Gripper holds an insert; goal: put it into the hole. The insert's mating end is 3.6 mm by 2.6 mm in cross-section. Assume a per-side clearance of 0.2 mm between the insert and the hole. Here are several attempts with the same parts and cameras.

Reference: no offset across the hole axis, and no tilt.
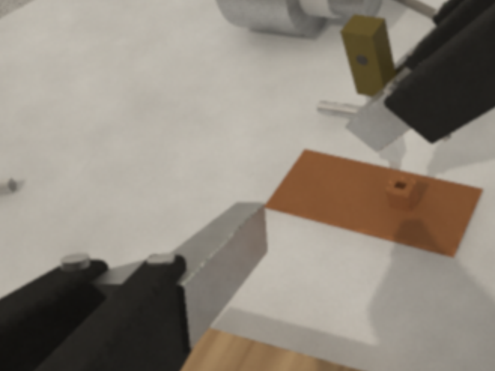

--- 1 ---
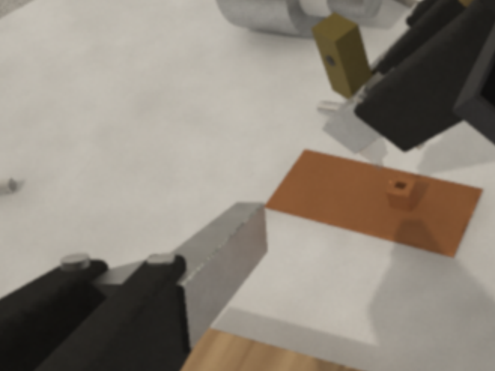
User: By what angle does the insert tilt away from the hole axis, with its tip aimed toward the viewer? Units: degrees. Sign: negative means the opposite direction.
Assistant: -2

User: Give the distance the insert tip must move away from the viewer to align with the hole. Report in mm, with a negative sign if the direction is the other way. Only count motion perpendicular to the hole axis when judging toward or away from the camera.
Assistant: 1.6

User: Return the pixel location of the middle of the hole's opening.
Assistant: [400, 185]
